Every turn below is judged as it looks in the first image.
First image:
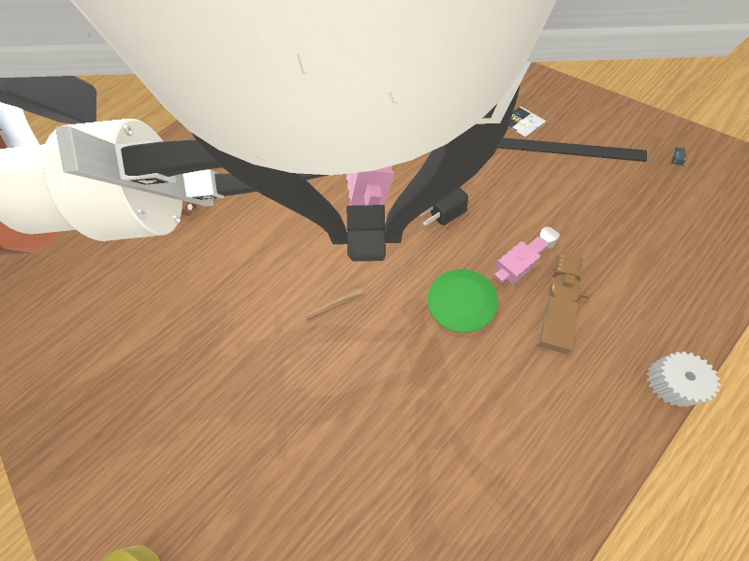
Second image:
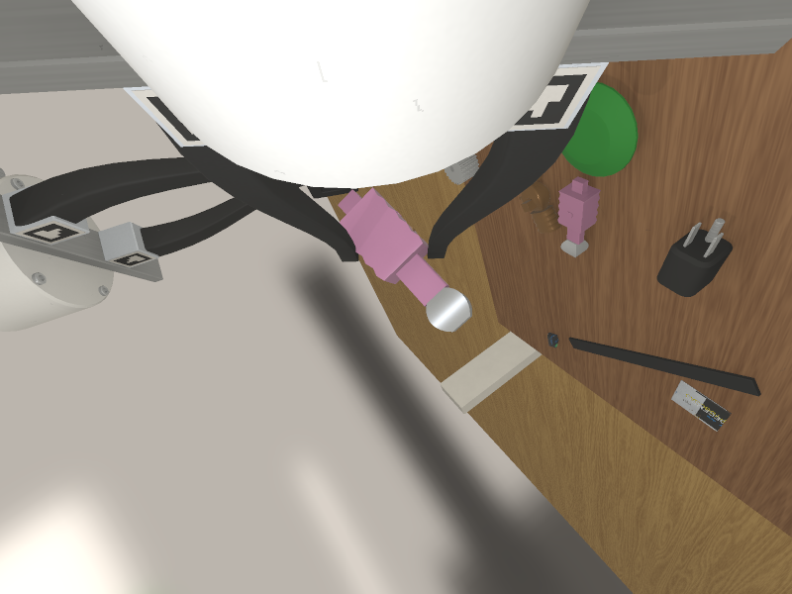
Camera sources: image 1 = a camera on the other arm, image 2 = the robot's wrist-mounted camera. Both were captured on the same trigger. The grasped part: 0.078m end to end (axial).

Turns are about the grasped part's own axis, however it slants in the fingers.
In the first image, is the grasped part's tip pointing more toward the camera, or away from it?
Toward
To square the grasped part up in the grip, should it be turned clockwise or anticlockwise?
Anticlockwise
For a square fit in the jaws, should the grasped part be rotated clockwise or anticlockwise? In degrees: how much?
Anticlockwise, 18°
